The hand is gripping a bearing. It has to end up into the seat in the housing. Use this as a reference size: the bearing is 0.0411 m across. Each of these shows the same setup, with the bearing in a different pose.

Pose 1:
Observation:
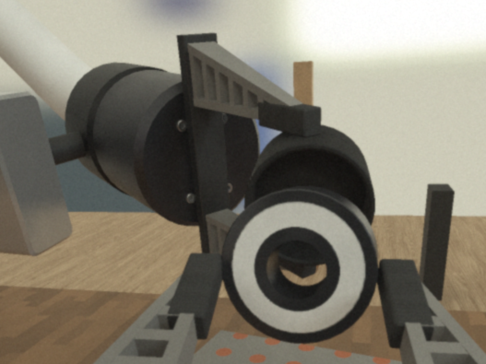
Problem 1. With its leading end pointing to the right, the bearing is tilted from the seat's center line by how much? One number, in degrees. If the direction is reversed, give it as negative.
8

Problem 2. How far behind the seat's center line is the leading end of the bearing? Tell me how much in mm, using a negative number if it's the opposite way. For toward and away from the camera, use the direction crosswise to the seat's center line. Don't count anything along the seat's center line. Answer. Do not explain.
0.0

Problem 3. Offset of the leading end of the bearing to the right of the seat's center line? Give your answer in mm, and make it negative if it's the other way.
-0.2
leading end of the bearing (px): (304, 259)
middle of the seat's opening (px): (308, 210)
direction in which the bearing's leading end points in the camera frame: [0.24, -0.27, 0.93]

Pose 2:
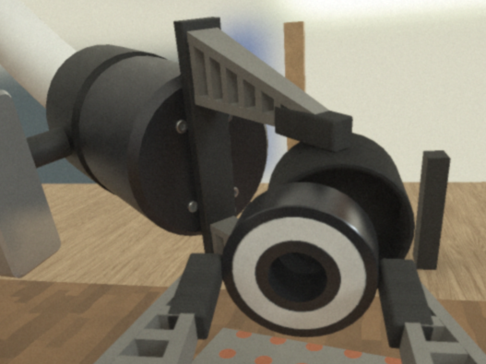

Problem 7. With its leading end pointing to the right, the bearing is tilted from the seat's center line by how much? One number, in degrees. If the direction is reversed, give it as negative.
6

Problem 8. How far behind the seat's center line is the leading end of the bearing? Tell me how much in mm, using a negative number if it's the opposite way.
-1.9

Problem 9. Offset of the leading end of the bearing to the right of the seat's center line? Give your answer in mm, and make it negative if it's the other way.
-9.6
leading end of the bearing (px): (303, 250)
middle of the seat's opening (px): (336, 235)
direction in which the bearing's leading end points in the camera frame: [0.20, -0.58, 0.79]

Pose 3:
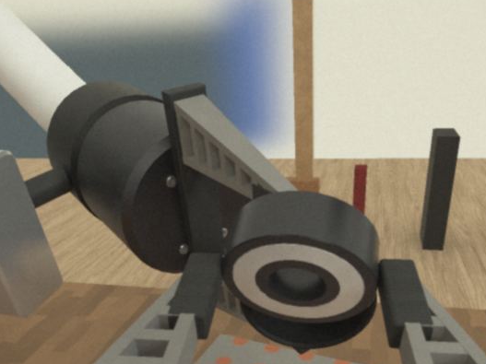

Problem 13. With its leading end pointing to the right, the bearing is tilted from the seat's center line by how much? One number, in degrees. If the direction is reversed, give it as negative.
5

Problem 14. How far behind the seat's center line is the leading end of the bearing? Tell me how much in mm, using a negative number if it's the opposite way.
-29.8

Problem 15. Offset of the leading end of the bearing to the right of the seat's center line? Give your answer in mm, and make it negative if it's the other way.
-1.8
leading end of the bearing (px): (303, 243)
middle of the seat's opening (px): (306, 303)
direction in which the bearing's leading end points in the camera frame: [0.18, -0.84, 0.51]

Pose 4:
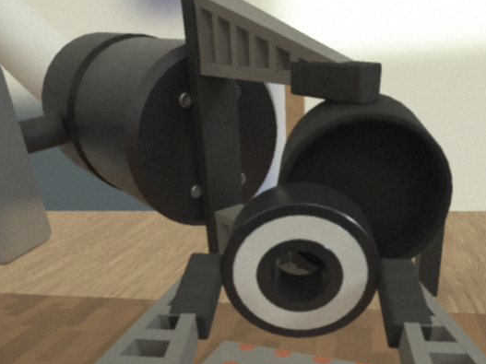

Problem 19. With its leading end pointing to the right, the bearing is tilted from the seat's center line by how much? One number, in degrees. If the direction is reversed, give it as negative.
0

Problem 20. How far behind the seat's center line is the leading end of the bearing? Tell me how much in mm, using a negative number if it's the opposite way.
12.5

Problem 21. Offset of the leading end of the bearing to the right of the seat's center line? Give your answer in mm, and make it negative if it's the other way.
-17.8
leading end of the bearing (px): (299, 251)
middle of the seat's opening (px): (361, 203)
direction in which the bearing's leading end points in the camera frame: [0.08, -0.56, 0.83]

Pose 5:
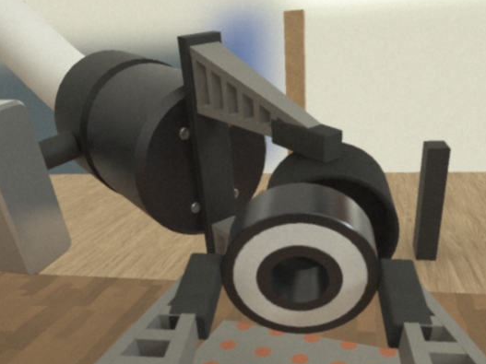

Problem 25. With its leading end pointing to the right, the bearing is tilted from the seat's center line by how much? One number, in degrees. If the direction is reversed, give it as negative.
0

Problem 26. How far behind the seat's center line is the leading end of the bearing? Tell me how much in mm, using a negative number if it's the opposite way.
-10.0

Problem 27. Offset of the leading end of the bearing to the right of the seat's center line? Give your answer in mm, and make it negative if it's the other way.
-8.5
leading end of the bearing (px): (300, 248)
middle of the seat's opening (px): (328, 238)
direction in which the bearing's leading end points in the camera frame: [0.08, -0.66, 0.75]

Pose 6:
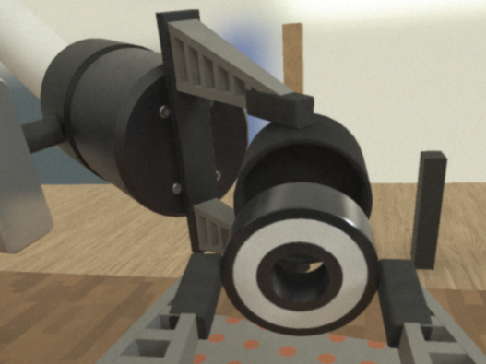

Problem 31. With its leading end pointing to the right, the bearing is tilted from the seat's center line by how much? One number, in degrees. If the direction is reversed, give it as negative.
0

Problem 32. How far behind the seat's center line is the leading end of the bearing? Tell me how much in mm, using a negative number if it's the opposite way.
0.0

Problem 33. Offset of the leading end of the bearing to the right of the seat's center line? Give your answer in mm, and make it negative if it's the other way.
0.0
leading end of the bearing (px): (300, 250)
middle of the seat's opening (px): (301, 207)
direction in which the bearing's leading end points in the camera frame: [0.08, -0.60, 0.79]
